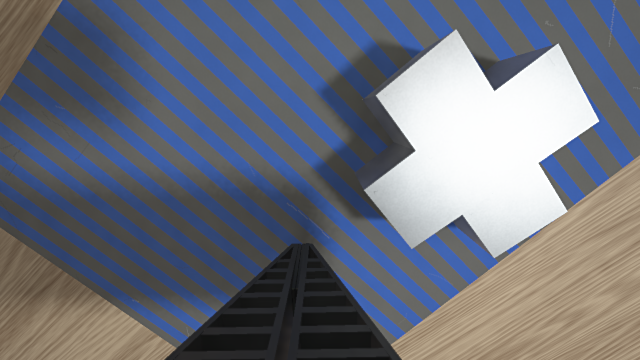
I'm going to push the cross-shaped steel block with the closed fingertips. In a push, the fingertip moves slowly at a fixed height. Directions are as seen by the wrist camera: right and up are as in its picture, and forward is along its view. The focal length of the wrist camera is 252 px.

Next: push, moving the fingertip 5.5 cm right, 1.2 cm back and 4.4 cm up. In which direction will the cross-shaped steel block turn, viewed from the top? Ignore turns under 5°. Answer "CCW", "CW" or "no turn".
no turn

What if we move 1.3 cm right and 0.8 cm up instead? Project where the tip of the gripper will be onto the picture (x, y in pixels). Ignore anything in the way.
[330, 237]

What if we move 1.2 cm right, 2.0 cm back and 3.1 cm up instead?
[330, 190]
